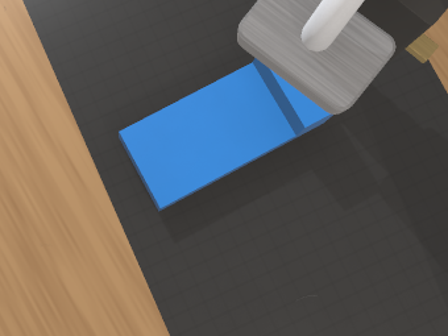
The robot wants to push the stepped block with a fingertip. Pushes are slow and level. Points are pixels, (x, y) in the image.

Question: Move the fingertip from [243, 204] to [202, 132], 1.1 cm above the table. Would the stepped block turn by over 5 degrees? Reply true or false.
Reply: true
